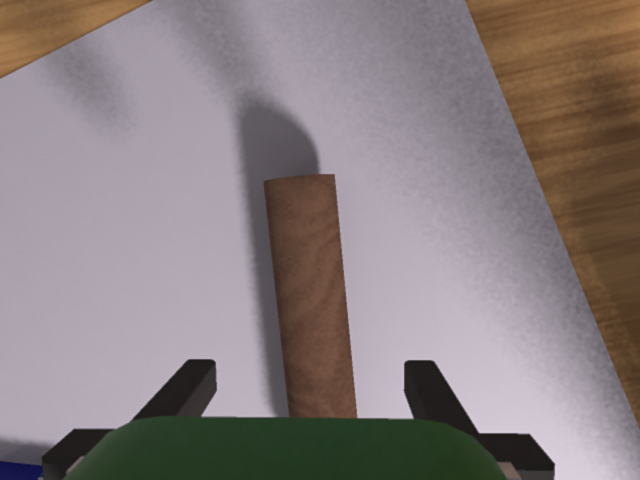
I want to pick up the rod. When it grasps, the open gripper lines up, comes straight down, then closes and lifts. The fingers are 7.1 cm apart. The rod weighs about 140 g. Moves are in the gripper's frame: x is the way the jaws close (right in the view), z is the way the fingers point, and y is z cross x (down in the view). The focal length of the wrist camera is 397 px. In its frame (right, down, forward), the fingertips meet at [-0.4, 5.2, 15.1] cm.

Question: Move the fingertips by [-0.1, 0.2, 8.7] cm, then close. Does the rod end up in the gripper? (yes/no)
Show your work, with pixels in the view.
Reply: Open fingertips: [258, 316] and [376, 316]
Their height above the table: 2.0 cm
Way in: clear.
The fingers overlap it by 2.1 cm from their tips.
Width at the pads: 4.1 cm
Once gripped, the pads press on it about 5° from head-on.
Weight: about 140 g
Center of mass: [314, 325], 0.6 cm horizontally from the middle of where it's gripped
The pads can hold that.
Answer: yes

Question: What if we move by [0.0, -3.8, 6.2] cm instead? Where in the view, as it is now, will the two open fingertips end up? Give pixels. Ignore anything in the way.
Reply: [249, 255] and [383, 254]

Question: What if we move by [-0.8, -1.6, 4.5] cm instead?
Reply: [225, 304] and [370, 303]

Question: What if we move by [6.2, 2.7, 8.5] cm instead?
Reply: [363, 358] and [484, 358]

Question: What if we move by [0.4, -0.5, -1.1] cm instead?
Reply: [219, 376] and [421, 377]
